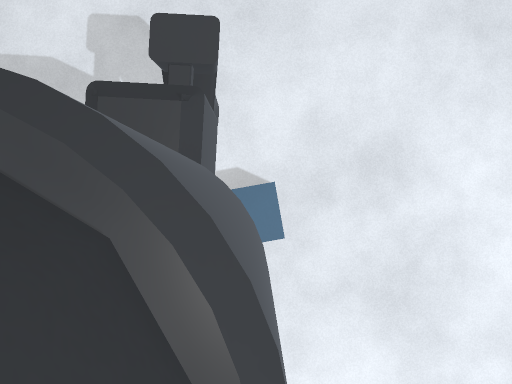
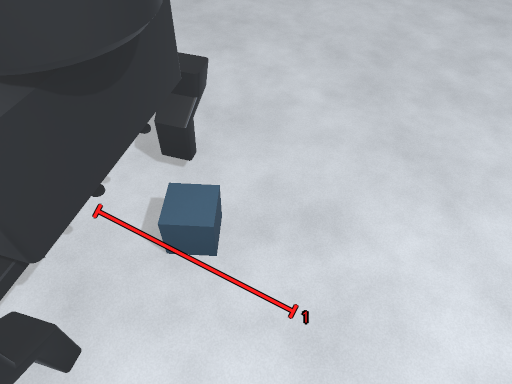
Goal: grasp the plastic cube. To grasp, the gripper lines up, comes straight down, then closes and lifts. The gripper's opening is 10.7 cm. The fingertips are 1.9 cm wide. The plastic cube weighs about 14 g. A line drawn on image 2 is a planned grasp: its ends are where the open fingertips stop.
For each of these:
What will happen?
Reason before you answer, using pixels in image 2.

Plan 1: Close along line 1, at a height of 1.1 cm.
Open fingertips: [97, 211] and [293, 311]
Way in: clear.
The fingers overlap it by 1.4 cm from their tips.
They meet a corner or a slope.
That's too steep for friction to hold.
Answer: It slips out as the fingers close.
